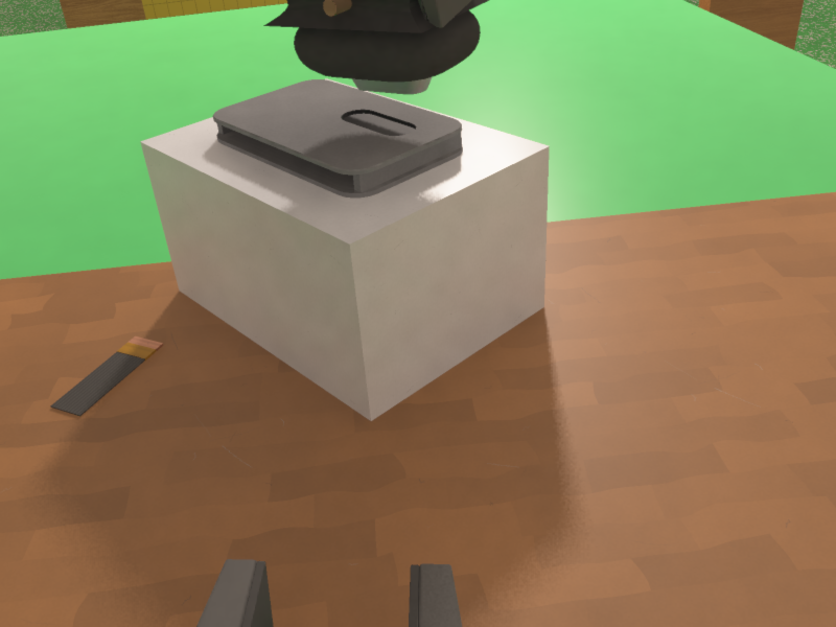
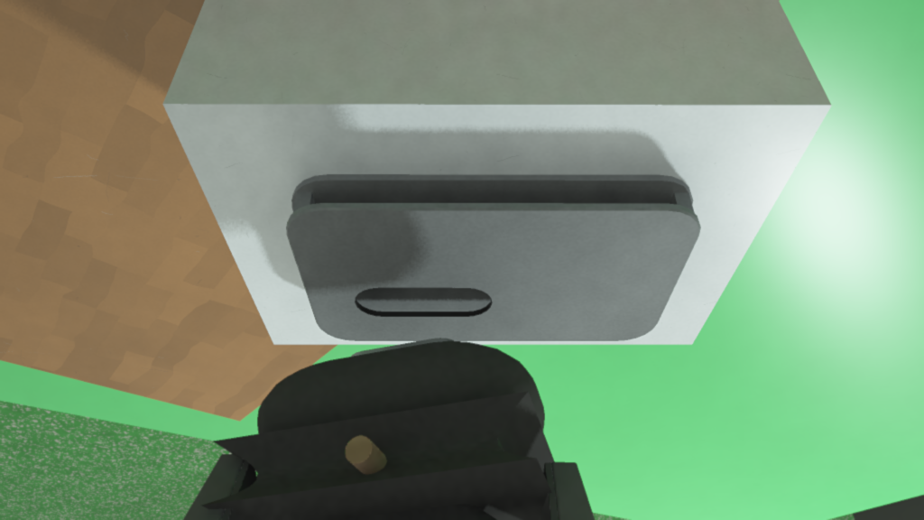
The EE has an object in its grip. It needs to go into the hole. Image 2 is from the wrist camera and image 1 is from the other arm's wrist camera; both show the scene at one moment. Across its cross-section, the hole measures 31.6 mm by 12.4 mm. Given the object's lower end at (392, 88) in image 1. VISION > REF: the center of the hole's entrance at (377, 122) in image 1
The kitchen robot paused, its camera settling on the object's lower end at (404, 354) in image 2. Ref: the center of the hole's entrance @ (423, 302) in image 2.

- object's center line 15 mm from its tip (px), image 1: (386, 41)
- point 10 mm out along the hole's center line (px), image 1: (375, 92)
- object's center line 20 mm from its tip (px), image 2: (404, 440)
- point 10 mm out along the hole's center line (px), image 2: (422, 341)
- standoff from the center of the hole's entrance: 11.3 mm
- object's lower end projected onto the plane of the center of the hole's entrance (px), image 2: (406, 311)
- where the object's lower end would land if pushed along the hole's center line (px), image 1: (394, 121)

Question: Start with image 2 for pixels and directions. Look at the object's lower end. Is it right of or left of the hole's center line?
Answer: left

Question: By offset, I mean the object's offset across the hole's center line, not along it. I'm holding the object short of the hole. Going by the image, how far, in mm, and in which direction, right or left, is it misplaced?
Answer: 3.8 mm, left

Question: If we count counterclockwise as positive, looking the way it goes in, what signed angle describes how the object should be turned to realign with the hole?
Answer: -13.9°

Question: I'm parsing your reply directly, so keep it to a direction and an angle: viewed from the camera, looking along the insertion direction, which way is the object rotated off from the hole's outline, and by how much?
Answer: counterclockwise 13.9°

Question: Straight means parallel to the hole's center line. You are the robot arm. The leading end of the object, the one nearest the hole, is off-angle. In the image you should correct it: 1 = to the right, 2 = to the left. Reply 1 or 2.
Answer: 1

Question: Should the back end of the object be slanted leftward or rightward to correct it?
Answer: It should be slanted leftward.

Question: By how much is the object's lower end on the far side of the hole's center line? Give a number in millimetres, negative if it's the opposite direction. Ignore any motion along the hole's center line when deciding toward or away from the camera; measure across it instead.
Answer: 4.2

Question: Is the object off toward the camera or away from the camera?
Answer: away from the camera
